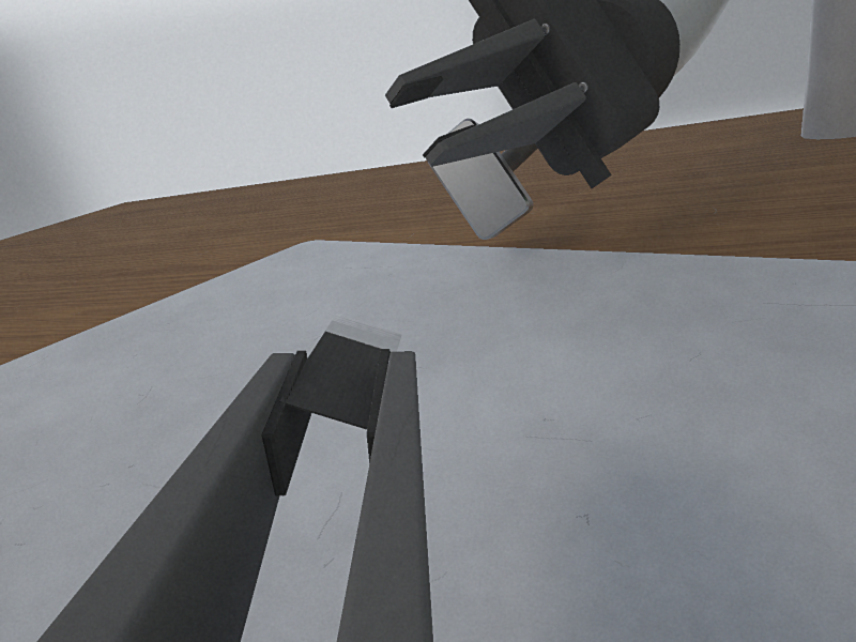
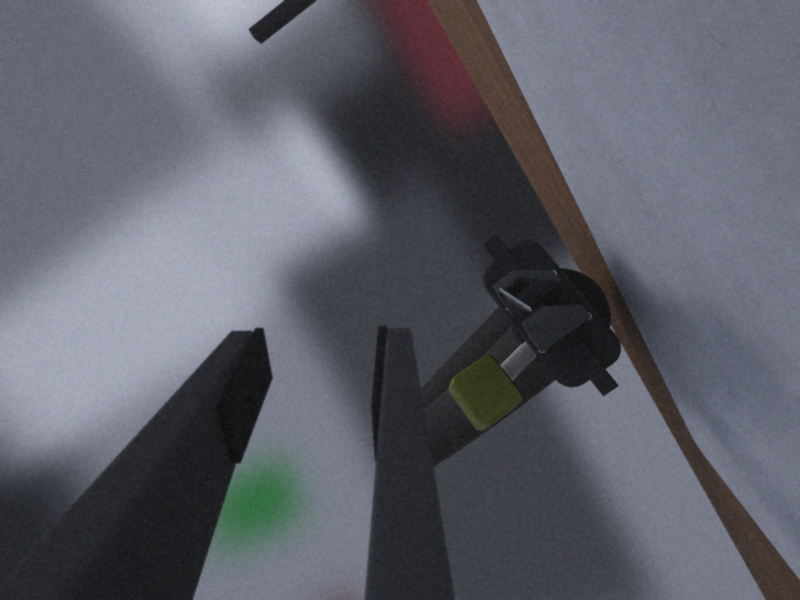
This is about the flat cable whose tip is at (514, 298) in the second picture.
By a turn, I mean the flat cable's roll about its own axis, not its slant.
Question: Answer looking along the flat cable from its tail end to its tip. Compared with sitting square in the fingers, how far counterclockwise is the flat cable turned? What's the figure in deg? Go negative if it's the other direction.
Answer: -19

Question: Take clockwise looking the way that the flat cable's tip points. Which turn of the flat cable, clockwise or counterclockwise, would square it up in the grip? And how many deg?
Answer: 19 degrees counterclockwise

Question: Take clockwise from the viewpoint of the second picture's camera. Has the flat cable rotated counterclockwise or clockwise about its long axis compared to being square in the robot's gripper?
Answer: Counterclockwise

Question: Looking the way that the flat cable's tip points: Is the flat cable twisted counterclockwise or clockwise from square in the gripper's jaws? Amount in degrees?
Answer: 19 degrees clockwise
